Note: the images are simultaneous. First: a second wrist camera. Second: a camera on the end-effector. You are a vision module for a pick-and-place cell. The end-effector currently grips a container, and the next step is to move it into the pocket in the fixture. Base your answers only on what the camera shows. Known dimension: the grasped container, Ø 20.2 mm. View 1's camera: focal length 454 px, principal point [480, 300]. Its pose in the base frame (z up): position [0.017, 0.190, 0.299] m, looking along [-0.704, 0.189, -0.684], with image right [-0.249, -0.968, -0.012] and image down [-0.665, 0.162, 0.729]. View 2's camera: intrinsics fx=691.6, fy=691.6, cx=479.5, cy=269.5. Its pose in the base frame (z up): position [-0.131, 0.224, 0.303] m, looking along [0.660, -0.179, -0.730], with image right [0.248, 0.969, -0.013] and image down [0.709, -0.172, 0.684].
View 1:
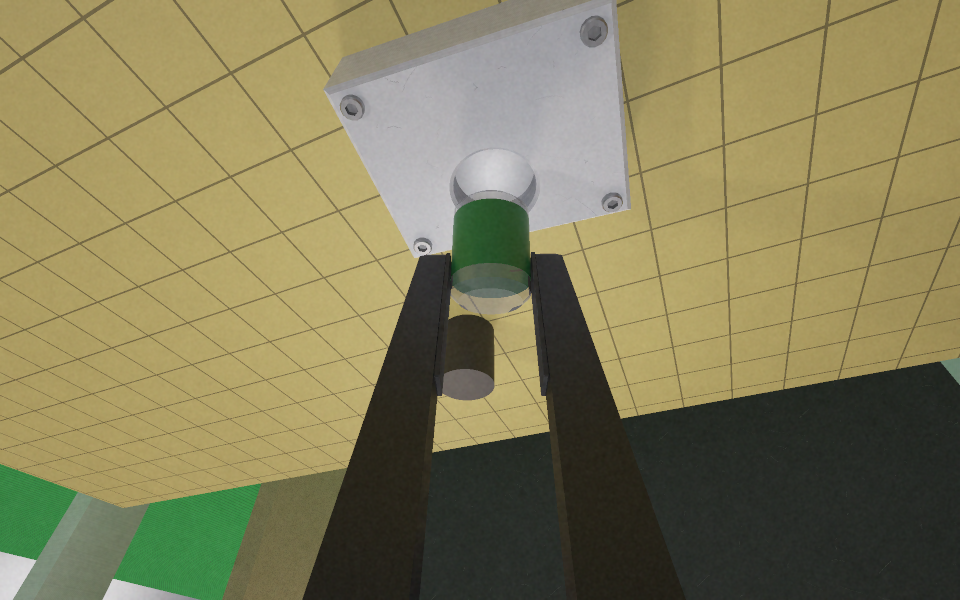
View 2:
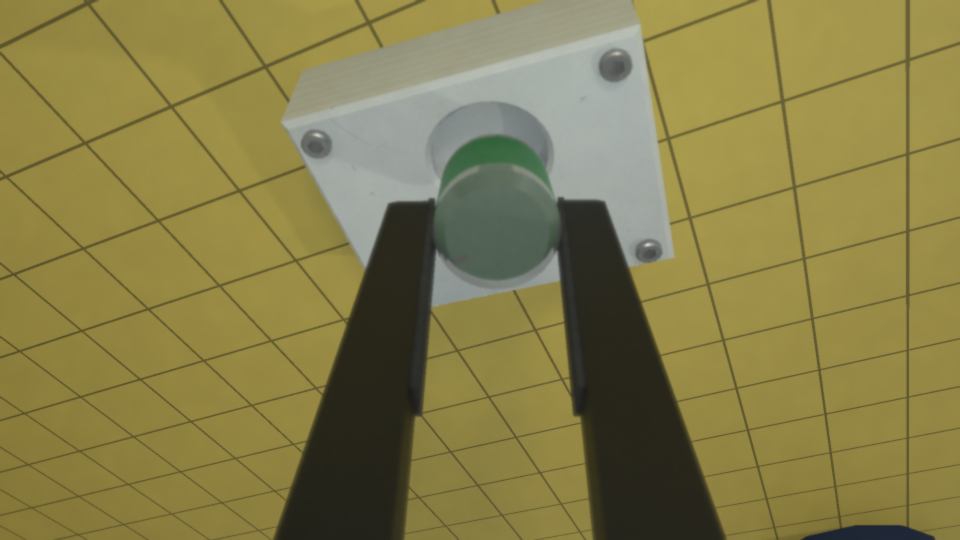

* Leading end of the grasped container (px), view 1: [491, 208]
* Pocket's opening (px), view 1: [494, 189]
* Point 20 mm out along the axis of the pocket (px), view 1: [495, 233]
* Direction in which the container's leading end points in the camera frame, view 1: [0.02, -0.92, 0.40]
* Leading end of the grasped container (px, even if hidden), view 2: [494, 183]
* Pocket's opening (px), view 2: [489, 158]
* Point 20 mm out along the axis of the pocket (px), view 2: [489, 221]
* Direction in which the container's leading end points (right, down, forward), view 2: [0.01, -0.40, 0.92]
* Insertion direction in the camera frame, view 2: [0.01, -0.68, 0.73]
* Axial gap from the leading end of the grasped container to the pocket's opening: 8.8 mm
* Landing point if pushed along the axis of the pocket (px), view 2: [494, 157]
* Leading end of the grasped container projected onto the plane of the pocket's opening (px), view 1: [491, 190]
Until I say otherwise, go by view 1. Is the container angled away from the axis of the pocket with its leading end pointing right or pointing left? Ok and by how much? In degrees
Right, 1°
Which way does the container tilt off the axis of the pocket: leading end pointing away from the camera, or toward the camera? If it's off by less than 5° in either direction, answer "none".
Toward
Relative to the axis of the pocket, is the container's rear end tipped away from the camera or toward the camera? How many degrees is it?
Away, 19°
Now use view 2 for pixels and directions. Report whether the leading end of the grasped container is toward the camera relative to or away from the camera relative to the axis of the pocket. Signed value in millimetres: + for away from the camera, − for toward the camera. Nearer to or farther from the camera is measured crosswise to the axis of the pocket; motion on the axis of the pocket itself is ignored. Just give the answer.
-0.2
